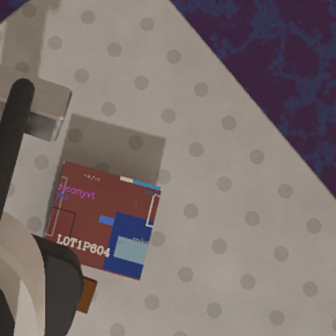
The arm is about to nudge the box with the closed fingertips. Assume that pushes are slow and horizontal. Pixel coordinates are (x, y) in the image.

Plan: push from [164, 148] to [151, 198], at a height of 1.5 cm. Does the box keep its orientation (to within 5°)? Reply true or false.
false
